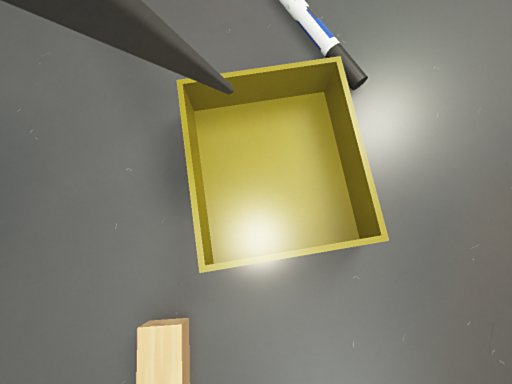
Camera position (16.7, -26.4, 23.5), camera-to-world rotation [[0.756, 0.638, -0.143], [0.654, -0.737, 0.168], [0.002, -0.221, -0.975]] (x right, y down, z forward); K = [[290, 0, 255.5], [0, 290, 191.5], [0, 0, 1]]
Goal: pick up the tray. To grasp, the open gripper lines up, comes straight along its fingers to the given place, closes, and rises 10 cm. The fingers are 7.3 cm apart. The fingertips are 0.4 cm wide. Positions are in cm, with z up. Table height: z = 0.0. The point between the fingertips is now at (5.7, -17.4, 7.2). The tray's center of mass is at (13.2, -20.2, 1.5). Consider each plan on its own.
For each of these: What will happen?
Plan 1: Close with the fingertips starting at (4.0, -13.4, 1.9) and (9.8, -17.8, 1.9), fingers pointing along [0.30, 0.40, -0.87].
It's held firmly, and lifts cleanly.
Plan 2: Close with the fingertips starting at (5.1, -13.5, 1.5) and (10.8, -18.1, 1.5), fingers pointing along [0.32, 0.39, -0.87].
It's held firmly, and lifts cleanly.
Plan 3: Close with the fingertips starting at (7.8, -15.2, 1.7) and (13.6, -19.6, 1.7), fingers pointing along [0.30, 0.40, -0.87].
It's held firmly, and lifts cleanly.
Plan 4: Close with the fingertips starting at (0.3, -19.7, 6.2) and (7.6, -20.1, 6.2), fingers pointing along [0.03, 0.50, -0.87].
The fingers miss it, and close on air.
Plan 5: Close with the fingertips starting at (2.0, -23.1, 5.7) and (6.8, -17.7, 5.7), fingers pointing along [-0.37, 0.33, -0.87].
The fingers miss it, and close on air.
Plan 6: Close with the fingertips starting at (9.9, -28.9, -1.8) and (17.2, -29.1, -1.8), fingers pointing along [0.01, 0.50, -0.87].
A finger hits the table on the way in.
